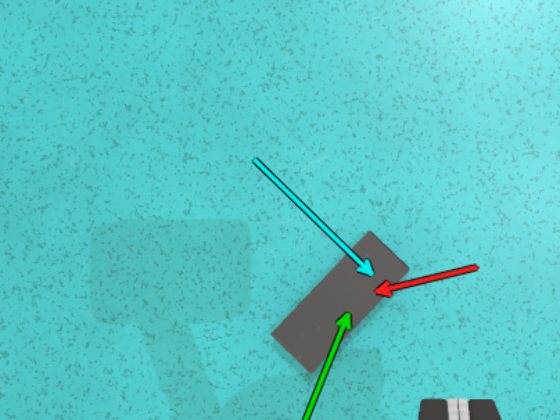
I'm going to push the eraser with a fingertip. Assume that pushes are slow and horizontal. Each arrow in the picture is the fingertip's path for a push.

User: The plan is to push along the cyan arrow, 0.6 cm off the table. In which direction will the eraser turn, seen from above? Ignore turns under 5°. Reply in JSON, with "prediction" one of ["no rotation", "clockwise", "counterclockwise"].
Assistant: {"prediction": "clockwise"}
